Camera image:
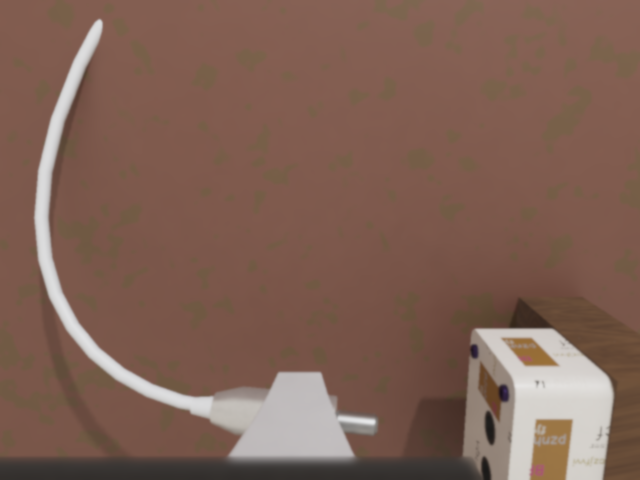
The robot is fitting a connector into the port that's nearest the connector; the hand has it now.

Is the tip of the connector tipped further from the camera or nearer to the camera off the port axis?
Nearer
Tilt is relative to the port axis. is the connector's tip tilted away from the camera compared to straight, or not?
no
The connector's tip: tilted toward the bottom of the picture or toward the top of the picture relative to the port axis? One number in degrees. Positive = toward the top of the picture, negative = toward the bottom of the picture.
-6
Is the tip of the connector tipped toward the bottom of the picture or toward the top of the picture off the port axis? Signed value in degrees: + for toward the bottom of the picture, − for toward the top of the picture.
+6
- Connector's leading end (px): (377,425)
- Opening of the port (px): (489,427)
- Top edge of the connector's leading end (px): (377,417)
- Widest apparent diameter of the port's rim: 25 px
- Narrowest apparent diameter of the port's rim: 7 px
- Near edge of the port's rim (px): (493,427)
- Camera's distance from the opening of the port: 14.8 cm
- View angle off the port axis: 73°
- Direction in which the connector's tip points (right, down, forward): [0.99, 0.07, -0.11]
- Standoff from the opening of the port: 28.1 mm
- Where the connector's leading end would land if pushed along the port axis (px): (486,425)
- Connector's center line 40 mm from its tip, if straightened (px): (222,425)
